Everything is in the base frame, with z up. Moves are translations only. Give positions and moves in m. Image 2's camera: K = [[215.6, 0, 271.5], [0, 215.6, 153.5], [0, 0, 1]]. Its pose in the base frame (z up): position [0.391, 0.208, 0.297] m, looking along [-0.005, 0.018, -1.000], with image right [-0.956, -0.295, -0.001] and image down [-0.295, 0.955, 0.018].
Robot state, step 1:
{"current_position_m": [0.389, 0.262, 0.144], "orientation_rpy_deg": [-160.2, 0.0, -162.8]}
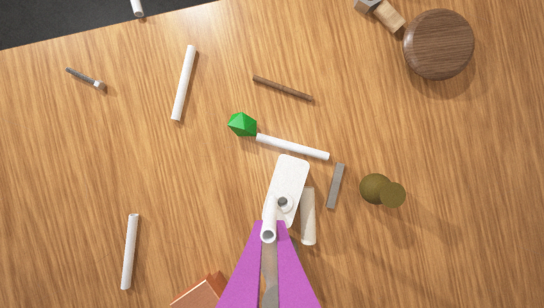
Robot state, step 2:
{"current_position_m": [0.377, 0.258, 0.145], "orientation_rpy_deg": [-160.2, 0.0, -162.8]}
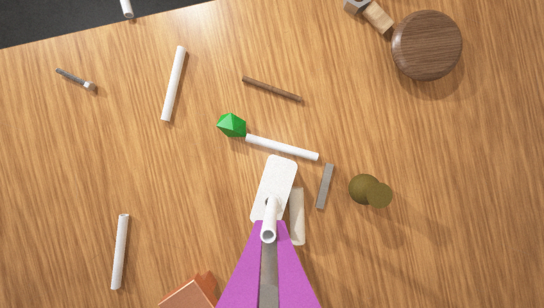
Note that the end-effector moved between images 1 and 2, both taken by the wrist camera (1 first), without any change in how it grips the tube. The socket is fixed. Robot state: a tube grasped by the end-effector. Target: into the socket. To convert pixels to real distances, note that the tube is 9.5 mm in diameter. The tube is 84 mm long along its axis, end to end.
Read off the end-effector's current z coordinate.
0.145 m

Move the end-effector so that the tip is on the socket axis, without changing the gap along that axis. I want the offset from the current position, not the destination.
[0.001, 0.003, 0.000]
